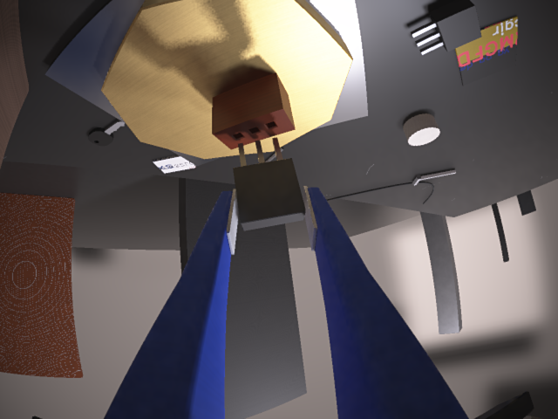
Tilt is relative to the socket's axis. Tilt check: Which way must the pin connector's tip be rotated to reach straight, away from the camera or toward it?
The tip must be rotated 7° toward the camera.

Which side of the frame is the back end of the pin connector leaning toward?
Right

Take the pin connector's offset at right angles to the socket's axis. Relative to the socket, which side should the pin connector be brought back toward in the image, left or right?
Left

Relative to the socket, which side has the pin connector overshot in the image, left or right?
Right

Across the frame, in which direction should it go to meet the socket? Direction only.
left

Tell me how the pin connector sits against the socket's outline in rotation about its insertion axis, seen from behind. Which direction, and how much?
Clockwise, 21 degrees

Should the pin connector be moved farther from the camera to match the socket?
No

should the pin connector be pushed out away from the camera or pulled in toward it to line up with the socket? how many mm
pulled in toward the camera, 6.5 mm
